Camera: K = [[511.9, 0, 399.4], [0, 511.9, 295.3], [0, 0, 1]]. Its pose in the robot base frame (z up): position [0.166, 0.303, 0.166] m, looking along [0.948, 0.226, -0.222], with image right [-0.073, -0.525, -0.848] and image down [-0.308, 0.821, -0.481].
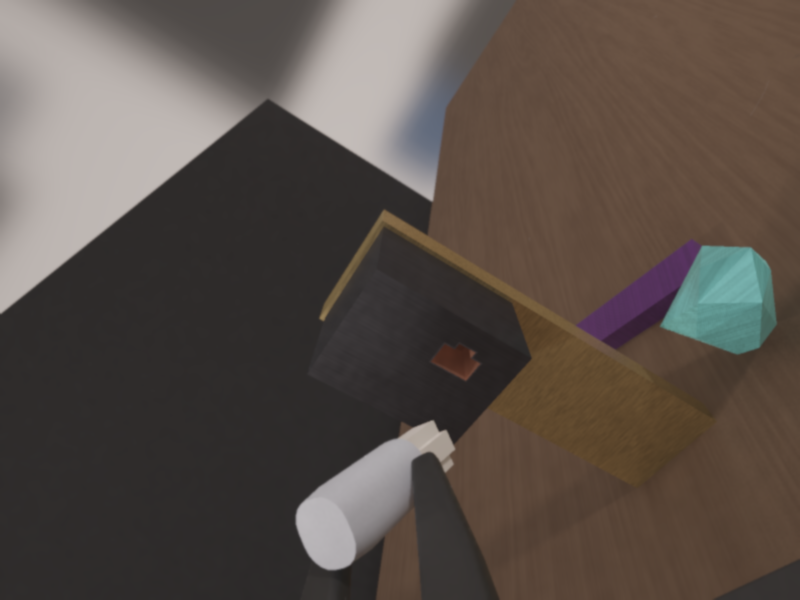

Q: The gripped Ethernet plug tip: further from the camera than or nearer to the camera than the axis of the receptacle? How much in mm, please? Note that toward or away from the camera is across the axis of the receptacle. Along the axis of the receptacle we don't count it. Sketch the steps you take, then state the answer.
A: Tip at (433, 445), receptacle at (455, 362)
Gap along the axis ≈ 22.4 mm
Pushed straight in, it lands at (430, 390)
Its miss has a component of 25.8 px further from the camera
Scale that way ≈ 2.87 px/mm
Offset = 25.8 / 2.87 = 9.0 mm
=> 9.0 mm further
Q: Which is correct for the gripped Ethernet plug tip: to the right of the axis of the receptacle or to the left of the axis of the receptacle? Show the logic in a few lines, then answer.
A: Tip at (433, 445), receptacle at (455, 362)
Gap along the axis ≈ 22.4 mm
Pushed straight in, it lands at (430, 390)
Its miss has a component of 26.8 px to the left
Scale that way ≈ 3.52 px/mm
Offset = 26.8 / 3.52 = 7.6 mm
=> left
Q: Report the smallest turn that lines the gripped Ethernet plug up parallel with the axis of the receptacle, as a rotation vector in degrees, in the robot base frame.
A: [-6, -34, 0]
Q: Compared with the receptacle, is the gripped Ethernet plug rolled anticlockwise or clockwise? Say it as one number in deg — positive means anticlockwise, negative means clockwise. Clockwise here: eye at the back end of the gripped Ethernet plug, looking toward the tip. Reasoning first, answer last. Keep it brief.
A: Across its tip, its midline runs from (423, 424) to (443, 467)
Matched to the receptacle, that would run from (417, 428) to (449, 463)
So it's rolled about 23° clockwise
=> -23
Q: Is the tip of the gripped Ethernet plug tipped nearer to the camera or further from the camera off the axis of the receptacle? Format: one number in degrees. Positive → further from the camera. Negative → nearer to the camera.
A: 22
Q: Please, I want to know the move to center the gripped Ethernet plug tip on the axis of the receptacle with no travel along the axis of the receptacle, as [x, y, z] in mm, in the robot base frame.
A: [-2.2, -11.6, -0.5]
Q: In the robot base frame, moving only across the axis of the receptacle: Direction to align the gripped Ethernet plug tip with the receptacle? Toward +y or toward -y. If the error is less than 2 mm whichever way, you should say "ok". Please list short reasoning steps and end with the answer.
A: Move to the right ≈ 7.6 mm, along [-0.12, -0.60, -0.79]
Move further from the camera ≈ -9.0 mm, along [0.15, 0.77, -0.61]
y: 7.6 × -0.6 + -9.0 × 0.77 = -11.5 mm
=> -y
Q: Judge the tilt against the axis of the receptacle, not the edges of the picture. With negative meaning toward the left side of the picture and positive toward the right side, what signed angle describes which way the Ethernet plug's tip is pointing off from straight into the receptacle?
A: +27°
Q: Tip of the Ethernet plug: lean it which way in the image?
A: Left
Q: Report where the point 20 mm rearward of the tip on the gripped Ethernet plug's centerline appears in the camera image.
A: (392, 478)
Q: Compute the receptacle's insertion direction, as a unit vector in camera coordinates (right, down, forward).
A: [0.03, -0.46, 0.89]
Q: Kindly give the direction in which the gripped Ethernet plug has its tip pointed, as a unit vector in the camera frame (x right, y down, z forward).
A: [0.50, -0.11, 0.86]
